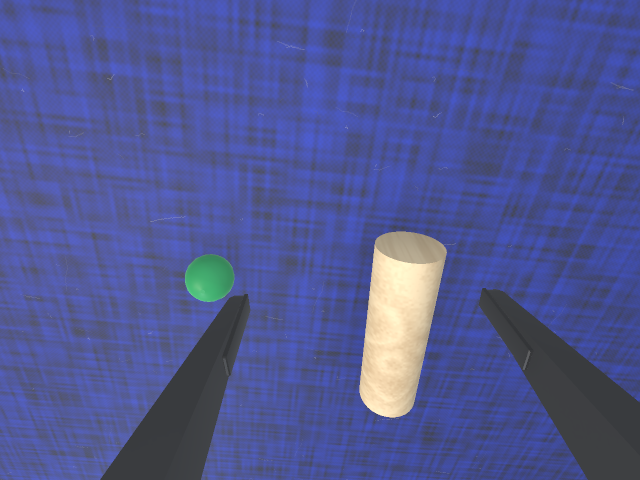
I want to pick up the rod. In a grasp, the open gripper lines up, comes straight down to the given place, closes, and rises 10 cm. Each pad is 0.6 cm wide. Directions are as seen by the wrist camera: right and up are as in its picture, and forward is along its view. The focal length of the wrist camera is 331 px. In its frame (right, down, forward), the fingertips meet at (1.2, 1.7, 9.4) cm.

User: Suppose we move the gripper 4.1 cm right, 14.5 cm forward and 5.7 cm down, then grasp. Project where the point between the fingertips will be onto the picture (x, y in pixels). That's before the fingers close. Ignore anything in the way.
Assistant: (394, 341)

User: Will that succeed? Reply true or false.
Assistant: true

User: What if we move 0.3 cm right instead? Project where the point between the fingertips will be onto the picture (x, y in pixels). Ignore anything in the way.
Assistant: (373, 299)

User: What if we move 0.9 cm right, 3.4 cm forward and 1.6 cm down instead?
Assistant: (376, 323)

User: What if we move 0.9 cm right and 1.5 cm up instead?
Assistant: (396, 246)

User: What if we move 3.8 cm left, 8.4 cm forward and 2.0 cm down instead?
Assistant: (272, 308)

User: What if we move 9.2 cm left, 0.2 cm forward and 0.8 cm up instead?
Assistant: (42, 269)

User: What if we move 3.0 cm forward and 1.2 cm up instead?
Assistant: (353, 252)

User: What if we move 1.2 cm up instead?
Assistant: (363, 256)

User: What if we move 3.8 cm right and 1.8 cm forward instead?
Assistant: (468, 289)
